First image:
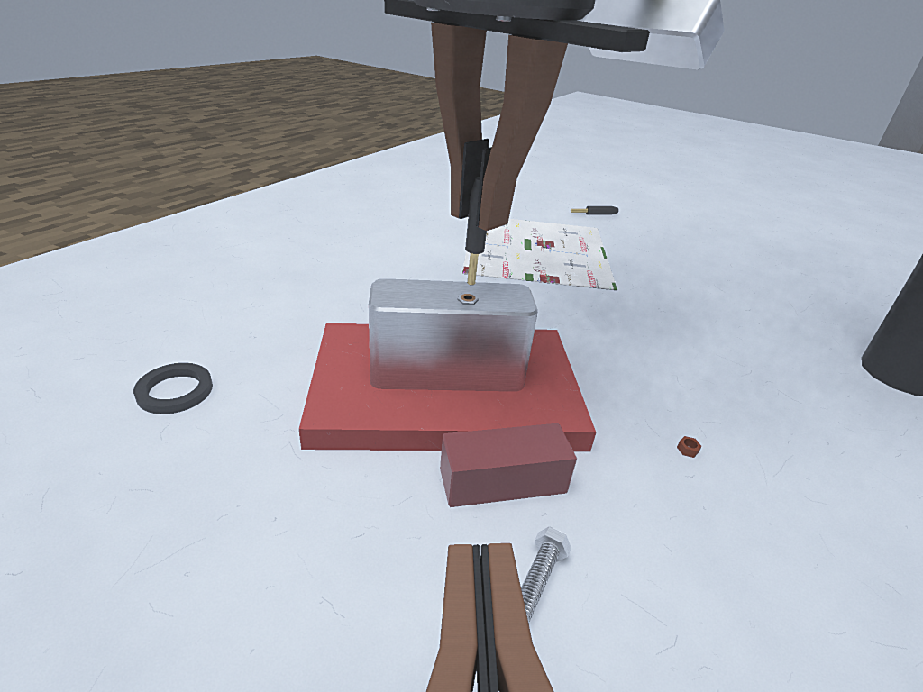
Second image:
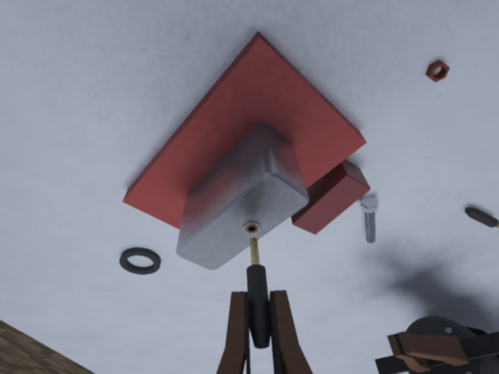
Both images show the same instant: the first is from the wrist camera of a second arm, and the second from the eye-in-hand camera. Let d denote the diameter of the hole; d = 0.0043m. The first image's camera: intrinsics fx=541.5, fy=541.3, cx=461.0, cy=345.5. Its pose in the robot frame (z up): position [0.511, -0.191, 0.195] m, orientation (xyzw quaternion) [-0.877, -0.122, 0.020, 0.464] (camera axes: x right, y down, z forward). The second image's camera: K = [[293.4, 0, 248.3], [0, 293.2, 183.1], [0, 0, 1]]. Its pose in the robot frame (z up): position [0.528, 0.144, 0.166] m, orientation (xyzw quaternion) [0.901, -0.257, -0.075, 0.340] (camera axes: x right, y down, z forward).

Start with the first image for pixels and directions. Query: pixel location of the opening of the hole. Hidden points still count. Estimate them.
[467, 297]
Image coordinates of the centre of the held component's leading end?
[471, 283]
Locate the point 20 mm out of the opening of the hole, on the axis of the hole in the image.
[471, 260]
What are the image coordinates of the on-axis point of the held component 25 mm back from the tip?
[476, 235]
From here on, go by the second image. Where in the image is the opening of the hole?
[252, 228]
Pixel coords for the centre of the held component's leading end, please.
[253, 239]
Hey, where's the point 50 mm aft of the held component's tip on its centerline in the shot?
[261, 342]
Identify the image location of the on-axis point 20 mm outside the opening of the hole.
[253, 260]
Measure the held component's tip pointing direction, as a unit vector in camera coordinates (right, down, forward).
[-0.05, -0.65, 0.76]
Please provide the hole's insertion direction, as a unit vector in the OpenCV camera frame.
[-0.04, -0.65, 0.76]
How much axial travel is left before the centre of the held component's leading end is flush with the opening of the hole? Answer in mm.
7 mm
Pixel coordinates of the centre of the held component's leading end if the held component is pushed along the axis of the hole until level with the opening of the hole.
[252, 227]
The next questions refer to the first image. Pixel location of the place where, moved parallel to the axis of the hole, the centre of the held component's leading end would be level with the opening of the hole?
[469, 297]
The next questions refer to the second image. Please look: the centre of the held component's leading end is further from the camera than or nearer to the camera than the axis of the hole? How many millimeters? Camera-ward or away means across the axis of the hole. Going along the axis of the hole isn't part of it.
nearer, 1 mm
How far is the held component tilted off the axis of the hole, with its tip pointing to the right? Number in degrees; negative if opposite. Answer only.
-1
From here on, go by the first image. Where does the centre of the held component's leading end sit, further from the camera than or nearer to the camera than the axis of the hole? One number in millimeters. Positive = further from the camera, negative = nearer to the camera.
0
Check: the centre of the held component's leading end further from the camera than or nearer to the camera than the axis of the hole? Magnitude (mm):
0 mm
